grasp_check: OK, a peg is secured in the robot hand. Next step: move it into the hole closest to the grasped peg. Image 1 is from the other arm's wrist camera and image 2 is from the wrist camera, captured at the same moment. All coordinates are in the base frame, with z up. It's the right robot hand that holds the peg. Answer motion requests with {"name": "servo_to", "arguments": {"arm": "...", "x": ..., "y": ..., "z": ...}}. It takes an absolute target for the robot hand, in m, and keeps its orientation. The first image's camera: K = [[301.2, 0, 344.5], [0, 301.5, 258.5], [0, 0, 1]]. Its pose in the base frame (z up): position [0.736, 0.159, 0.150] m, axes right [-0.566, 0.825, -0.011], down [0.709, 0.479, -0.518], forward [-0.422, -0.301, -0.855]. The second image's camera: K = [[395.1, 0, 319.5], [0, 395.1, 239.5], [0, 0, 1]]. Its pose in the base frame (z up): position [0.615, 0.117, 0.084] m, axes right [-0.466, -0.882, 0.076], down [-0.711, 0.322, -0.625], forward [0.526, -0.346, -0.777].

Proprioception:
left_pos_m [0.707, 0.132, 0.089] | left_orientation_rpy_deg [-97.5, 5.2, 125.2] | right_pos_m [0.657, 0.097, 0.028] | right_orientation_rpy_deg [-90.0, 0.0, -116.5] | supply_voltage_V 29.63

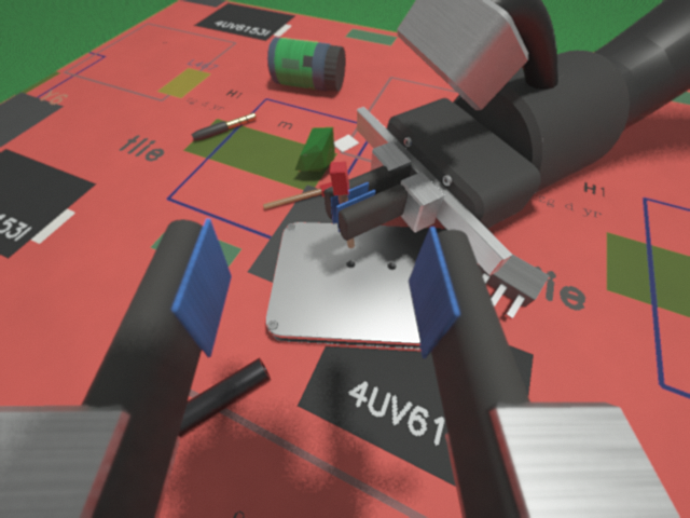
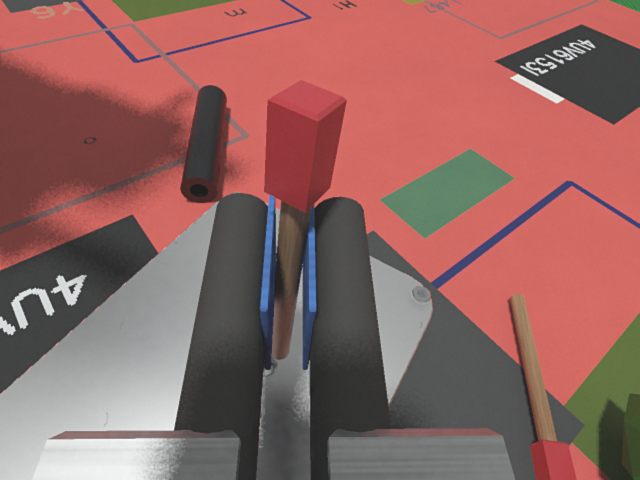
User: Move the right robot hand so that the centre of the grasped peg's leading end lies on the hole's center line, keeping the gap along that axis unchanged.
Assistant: {"name": "servo_to", "arguments": {"arm": "right", "x": 0.661, "y": 0.099, "z": 0.028}}
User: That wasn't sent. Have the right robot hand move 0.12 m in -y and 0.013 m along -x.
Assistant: {"name": "servo_to", "arguments": {"arm": "right", "x": 0.644, "y": -0.023, "z": 0.028}}
